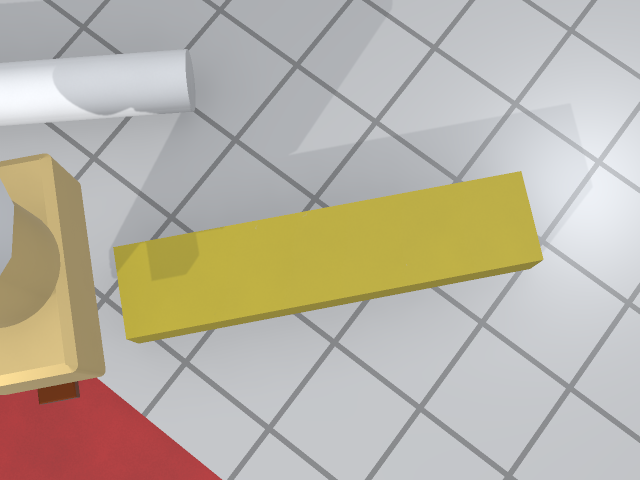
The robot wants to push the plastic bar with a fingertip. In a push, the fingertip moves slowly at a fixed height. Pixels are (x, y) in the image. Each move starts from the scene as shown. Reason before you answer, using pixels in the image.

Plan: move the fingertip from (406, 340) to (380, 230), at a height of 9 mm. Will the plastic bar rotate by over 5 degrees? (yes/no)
Center of mass: (327, 258)
Looking along the push, its line passes 29 mm right of the center of mass.
Pushing on the right turns it counterclockwise.
Answer: yes

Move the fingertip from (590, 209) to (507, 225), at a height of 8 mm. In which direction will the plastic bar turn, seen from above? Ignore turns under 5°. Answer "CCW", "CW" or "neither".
Center of mass: (327, 258)
The line of the push goes through the center of mass.
That leaves almost no lever to turn it.
Answer: neither

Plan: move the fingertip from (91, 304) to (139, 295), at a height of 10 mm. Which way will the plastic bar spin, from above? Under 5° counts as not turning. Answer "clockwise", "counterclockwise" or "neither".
Center of mass: (327, 258)
The line of the push goes through the center of mass.
That leaves almost no lever to turn it.
Answer: neither
